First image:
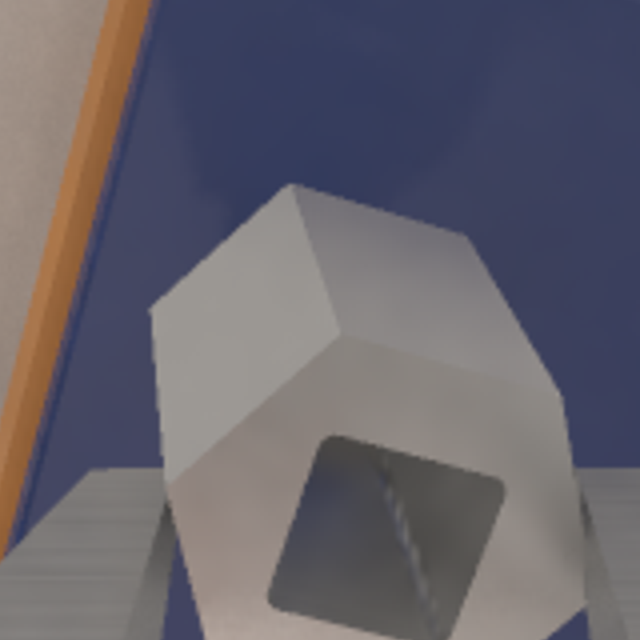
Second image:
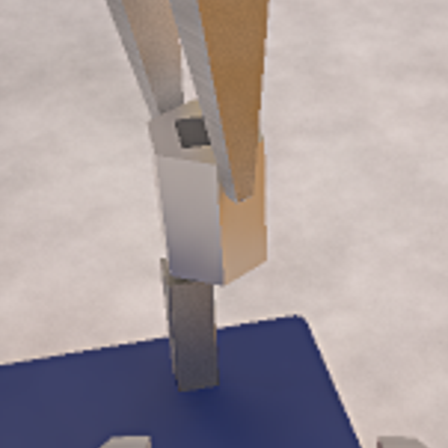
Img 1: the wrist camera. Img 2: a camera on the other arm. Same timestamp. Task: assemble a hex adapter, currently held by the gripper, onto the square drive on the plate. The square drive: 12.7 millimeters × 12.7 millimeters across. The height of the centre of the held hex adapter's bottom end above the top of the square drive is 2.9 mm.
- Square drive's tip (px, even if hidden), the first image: [313, 438]
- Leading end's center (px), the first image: [327, 356]
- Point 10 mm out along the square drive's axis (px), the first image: [322, 482]
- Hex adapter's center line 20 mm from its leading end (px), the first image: [356, 449]
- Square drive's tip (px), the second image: [186, 268]
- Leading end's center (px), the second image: [214, 251]
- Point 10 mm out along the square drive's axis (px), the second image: [183, 237]
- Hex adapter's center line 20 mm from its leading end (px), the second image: [209, 188]
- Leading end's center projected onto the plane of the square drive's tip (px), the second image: [214, 260]
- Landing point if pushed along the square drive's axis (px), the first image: [324, 345]
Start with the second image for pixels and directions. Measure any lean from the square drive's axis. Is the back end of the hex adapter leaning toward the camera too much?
Yes
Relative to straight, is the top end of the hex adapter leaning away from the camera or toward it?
It leans 2 degrees toward the camera.
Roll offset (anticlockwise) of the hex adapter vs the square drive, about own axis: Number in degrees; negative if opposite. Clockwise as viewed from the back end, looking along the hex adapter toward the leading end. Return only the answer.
-1
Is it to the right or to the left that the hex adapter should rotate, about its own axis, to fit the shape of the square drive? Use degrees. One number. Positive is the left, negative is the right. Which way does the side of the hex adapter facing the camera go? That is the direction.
-1
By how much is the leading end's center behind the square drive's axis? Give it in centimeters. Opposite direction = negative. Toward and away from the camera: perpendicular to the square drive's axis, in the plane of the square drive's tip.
+0.27
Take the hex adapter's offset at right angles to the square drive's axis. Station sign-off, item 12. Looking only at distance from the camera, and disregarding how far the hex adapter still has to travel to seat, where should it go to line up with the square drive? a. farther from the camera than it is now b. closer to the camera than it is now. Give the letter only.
b
